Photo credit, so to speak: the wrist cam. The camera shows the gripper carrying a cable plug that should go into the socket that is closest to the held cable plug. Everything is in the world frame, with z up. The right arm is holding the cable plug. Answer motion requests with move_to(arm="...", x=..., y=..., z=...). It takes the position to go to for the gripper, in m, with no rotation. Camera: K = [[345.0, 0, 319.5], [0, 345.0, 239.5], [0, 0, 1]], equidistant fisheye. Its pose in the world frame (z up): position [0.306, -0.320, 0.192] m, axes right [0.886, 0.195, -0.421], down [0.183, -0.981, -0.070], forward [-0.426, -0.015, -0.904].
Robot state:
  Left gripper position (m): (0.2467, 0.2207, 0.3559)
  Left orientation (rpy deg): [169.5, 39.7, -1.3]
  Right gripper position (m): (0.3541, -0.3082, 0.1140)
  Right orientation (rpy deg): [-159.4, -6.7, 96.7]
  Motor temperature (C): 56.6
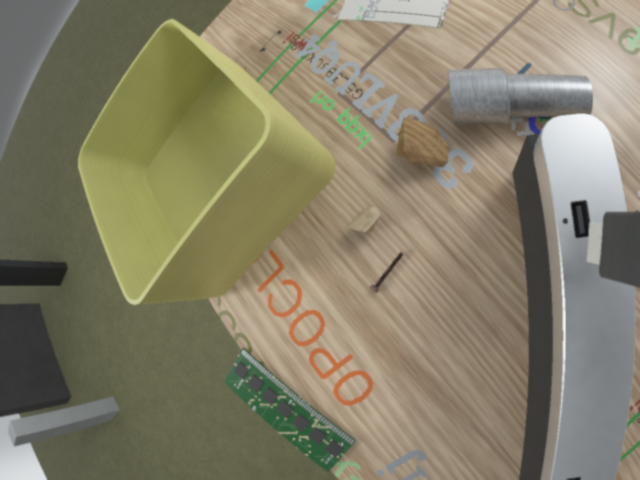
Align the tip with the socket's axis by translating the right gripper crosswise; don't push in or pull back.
move_to(arm="right", x=0.3525, y=-0.2999, z=0.1140)

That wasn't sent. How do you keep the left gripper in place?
move_to(arm="left", x=0.2467, y=0.2207, z=0.3559)

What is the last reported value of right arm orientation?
[-159.4, -6.7, 96.7]
